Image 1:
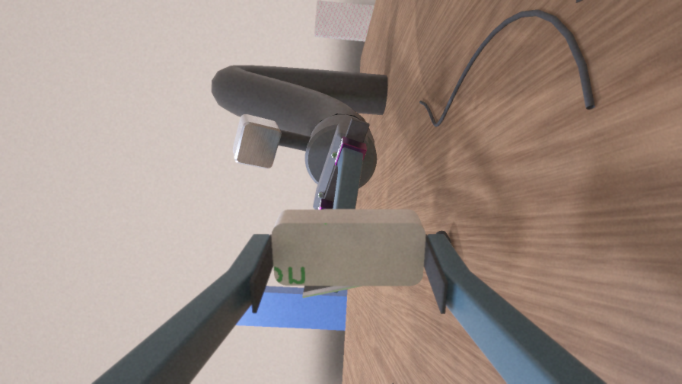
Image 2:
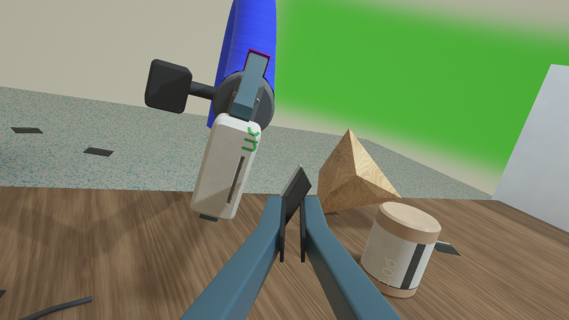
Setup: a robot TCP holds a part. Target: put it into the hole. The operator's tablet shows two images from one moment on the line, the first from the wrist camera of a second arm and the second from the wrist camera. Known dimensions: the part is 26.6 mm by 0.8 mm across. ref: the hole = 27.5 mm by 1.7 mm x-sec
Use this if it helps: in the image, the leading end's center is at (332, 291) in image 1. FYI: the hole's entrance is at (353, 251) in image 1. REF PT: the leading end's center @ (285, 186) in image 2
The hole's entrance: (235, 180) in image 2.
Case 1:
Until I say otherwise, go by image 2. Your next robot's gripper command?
Swing the part's back end 5° left, pivoting on its leading end. Roll it 12° counterclockwise, as seen from its back end. Shift the part 25.5 mm left and 2.3 mm away from the camera. Then guide it straight in.
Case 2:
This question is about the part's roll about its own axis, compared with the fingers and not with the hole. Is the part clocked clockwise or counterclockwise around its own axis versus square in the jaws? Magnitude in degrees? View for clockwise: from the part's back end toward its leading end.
Clockwise, 31°
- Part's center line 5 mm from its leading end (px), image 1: (332, 286)
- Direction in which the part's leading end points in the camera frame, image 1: [0.00, 0.24, -0.97]
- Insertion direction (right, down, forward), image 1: [-0.01, 0.32, -0.95]
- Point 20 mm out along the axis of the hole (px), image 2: (231, 197)
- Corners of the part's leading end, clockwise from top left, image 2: (299, 164), (300, 164), (273, 207), (271, 207)
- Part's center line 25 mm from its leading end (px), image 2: (294, 210)
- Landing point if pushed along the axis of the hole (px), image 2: (284, 178)
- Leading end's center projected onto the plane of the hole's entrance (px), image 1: (331, 304)
